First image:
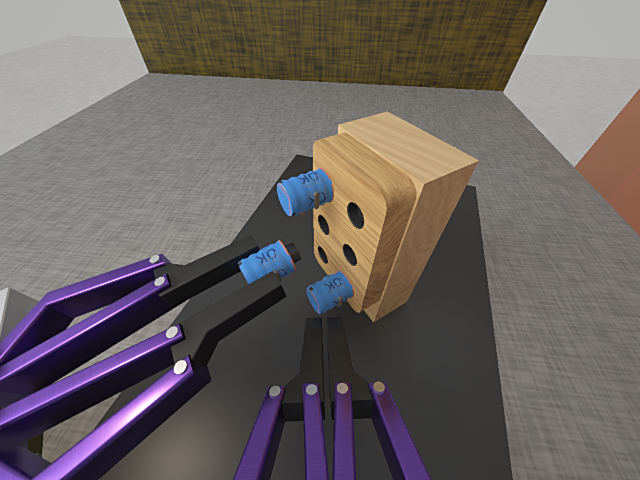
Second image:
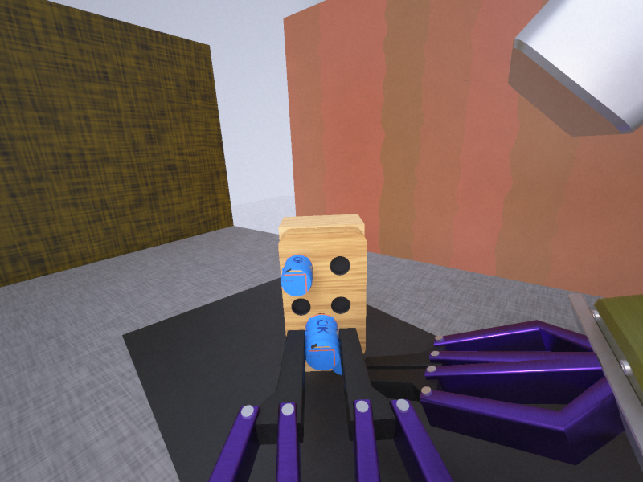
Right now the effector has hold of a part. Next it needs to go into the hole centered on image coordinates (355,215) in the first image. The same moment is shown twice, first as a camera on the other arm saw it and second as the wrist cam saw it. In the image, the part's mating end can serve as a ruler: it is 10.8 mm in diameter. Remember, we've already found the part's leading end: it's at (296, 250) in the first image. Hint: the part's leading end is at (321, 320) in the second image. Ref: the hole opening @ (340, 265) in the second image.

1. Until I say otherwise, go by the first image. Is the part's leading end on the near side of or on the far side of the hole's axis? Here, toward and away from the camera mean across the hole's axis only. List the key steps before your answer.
The first image: leading end at (296, 250), hole at (355, 215)
The second image: leading end at (321, 320), hole at (340, 265)
Let g be the gap along the axis, d the offset away from the first image's camera, and s the offset downward in the first image
s ≈ 4.1 mm
In the first image it looks 34.6 mm out along the axis: 0.87 g + 0.5 d - 0.01 s = 34.6
In the second image it looks -17.3 mm across the axis (right is positive): -0.75 d + 0.66 s = -17.3
Solving: g = 24.5 mm, d = 26.7 mm
Answer: far side
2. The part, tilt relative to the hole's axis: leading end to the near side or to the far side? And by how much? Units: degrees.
near side, 6°
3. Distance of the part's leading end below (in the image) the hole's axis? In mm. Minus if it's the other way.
4.1
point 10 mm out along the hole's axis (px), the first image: (337, 223)
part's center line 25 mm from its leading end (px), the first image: (252, 275)
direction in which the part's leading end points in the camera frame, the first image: [0.85, -0.47, 0.25]
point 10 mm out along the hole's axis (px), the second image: (341, 272)
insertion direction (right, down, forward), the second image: [-0.01, -0.31, 0.95]
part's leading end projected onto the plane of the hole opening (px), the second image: (320, 299)
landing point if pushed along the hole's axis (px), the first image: (336, 232)
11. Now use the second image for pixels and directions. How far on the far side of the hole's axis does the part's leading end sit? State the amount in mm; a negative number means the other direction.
22.2
